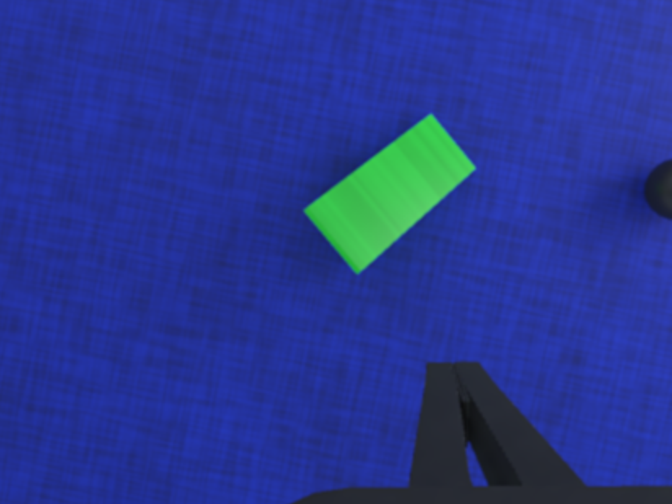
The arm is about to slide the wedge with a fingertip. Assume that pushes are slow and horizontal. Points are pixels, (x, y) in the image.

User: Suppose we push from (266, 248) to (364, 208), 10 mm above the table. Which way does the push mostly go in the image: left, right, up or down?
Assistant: right

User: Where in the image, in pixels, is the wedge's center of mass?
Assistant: (379, 202)

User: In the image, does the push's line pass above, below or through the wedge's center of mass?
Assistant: Through it

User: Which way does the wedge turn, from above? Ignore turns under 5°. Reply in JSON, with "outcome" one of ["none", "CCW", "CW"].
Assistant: {"outcome": "none"}
